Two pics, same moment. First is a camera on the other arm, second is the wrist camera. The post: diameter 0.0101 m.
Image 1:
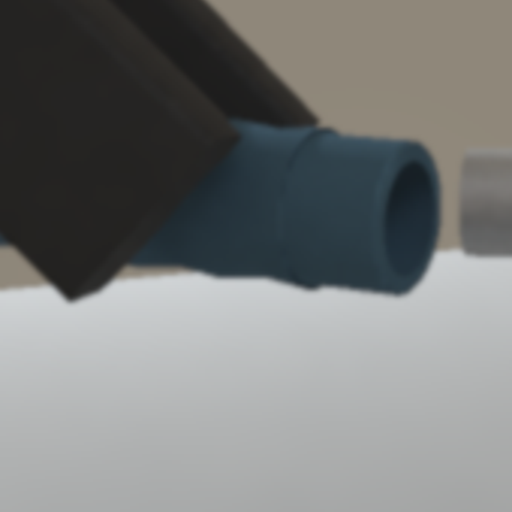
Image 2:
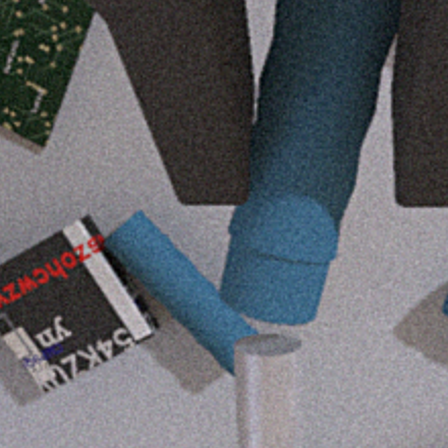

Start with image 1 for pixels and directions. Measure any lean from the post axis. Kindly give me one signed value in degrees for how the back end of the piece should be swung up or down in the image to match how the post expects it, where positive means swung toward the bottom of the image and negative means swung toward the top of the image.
+4°

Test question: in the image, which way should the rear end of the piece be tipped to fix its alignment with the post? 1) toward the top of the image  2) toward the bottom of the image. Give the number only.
2

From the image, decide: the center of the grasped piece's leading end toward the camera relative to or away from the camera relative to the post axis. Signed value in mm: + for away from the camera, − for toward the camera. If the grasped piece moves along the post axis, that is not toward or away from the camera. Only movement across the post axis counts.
0

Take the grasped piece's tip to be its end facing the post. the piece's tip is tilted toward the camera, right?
yes

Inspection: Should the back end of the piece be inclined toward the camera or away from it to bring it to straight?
The back end should be inclined 14° toward the camera.
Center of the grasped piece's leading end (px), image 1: [410, 218]
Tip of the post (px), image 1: [468, 202]
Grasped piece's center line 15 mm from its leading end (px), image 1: [273, 204]
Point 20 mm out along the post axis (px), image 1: [263, 198]
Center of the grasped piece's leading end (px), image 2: [267, 304]
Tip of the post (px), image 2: [267, 344]
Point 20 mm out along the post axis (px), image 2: [265, 207]
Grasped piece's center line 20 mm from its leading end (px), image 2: [299, 170]
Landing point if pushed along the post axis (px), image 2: [268, 340]
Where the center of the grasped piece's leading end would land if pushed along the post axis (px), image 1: [468, 220]
